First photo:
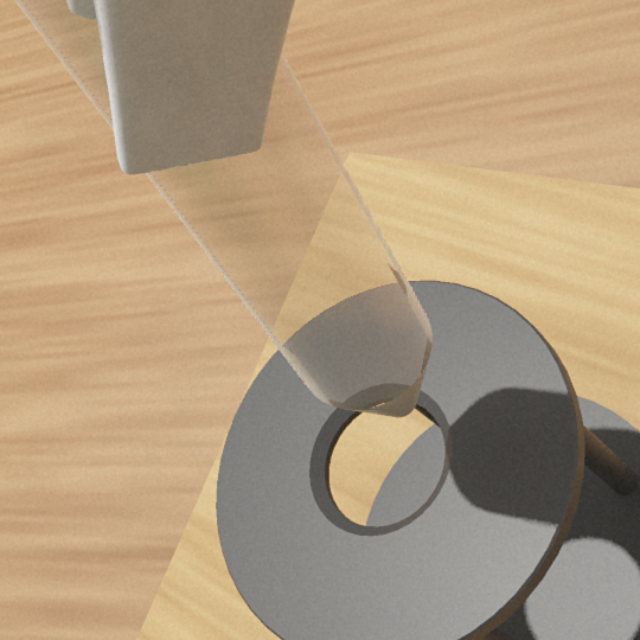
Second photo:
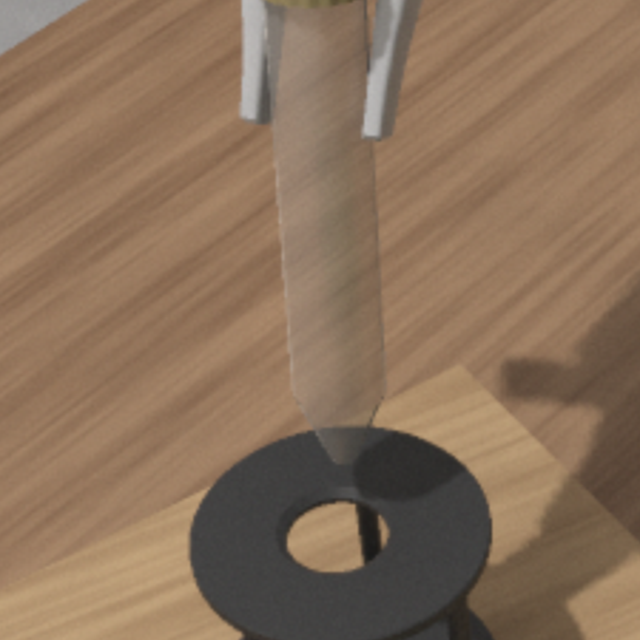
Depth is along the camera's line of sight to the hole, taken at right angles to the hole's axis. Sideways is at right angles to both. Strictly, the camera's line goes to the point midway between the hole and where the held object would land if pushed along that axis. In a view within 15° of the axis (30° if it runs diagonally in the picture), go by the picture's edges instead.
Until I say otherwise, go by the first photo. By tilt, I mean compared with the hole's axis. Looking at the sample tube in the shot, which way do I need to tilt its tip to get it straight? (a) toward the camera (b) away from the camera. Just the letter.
a
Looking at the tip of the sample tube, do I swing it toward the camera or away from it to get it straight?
Toward
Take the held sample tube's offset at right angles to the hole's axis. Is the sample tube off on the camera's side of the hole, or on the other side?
the camera's side
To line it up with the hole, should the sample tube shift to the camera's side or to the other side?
the other side
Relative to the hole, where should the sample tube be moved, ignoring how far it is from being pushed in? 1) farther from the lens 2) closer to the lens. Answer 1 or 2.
1
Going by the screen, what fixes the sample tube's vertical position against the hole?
Bring it lower
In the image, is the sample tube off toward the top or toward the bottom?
Top
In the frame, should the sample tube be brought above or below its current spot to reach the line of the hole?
Below
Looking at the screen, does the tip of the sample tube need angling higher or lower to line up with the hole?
Higher
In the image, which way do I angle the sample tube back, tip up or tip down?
Tip up
